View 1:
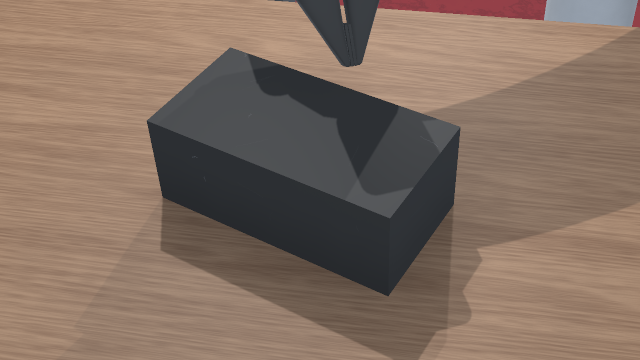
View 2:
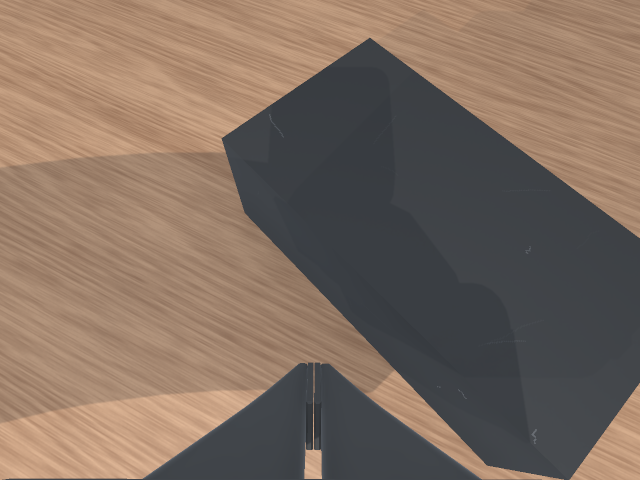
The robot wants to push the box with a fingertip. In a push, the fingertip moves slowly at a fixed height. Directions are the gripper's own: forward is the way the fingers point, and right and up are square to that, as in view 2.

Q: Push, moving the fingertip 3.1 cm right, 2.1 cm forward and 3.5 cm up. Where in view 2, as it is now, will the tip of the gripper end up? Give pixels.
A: (419, 237)

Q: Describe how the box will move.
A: It slides along with almost no turn.
